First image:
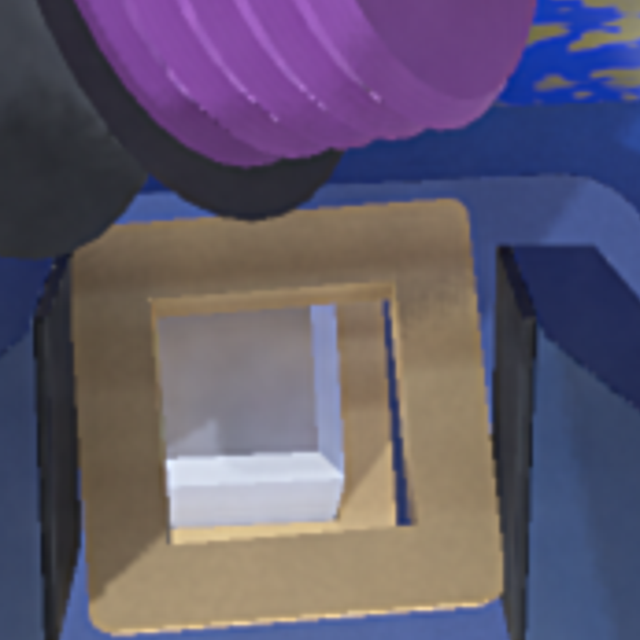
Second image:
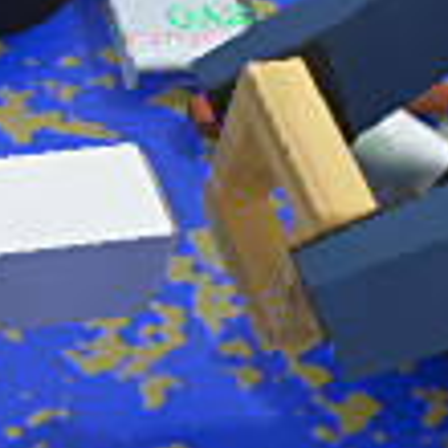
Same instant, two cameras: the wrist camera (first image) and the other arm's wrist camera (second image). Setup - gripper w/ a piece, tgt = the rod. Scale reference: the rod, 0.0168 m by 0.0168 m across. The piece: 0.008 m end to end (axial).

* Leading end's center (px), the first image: [282, 424]
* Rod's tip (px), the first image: [234, 376]
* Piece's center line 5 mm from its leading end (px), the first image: [282, 415]
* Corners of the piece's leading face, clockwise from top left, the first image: [76, 249], [457, 220], [496, 604], [99, 636]
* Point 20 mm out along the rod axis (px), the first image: [226, 335]
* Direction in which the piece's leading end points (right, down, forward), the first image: [0.00, 0.21, 0.98]
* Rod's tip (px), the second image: [155, 227]
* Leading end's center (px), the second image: [253, 210]
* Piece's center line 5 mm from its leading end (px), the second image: [287, 206]
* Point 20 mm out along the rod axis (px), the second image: [290, 211]
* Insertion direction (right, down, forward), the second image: [-0.98, 0.12, -0.14]
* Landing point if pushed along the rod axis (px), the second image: [171, 219]
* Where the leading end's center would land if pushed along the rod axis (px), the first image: [283, 442]
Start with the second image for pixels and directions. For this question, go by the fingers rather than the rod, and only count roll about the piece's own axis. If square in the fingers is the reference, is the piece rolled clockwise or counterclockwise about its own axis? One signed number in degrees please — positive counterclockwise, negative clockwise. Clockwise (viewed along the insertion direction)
+5
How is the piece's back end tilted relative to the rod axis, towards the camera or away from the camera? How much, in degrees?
0°
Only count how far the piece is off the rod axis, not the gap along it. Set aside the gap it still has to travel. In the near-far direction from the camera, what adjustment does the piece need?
Move it farther from the camera.
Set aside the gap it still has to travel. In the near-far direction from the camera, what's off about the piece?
It's too near the camera.
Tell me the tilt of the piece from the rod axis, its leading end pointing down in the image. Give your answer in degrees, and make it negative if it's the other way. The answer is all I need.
0
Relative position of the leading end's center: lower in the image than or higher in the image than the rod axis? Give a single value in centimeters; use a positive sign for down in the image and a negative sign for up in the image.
-0.1
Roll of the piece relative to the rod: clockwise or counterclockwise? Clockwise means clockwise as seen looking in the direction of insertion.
Counterclockwise
